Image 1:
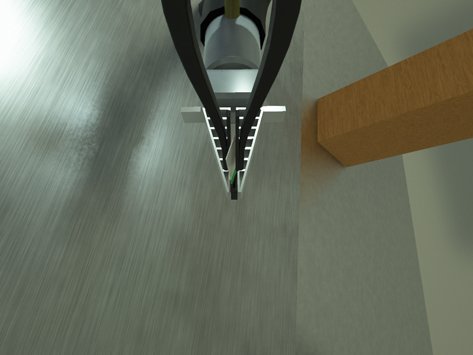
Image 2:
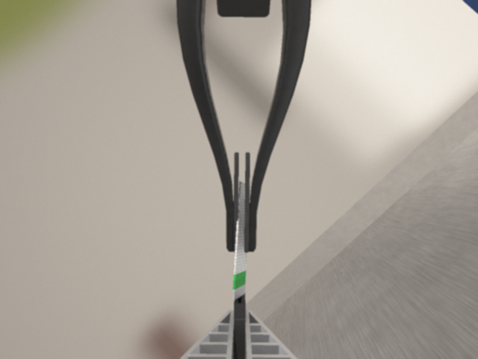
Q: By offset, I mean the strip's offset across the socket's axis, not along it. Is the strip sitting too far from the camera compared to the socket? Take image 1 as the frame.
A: Yes
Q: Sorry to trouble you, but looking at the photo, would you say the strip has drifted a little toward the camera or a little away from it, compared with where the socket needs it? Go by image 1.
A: away
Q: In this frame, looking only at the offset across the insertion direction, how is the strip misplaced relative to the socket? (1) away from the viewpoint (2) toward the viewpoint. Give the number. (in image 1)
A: 1
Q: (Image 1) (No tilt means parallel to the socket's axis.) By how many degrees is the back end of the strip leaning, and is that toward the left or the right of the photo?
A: 2.8°, toward the left.
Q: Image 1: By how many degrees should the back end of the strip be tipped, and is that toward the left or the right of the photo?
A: 2.8°, toward the right.
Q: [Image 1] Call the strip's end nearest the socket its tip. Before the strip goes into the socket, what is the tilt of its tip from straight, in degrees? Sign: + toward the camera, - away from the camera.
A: -5.0°
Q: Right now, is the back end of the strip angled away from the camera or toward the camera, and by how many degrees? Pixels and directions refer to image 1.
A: Toward the camera, 5.0 degrees
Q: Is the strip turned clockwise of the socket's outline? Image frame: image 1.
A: Yes.
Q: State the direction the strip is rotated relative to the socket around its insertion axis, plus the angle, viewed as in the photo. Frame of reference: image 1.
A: clockwise, 18.9°
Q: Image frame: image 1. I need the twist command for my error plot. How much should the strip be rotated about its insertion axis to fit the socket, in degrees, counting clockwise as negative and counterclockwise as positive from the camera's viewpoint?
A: 18.9°
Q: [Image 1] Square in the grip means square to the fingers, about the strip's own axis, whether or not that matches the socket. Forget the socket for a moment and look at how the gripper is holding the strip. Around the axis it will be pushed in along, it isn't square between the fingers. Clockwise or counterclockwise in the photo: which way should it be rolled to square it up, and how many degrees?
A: counterclockwise, 18.7 degrees
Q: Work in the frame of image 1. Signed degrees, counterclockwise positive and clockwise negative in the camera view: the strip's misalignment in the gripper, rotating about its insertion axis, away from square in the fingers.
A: -18.7°
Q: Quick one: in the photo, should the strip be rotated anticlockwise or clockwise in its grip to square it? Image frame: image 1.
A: It should be rotated anticlockwise in its grip.
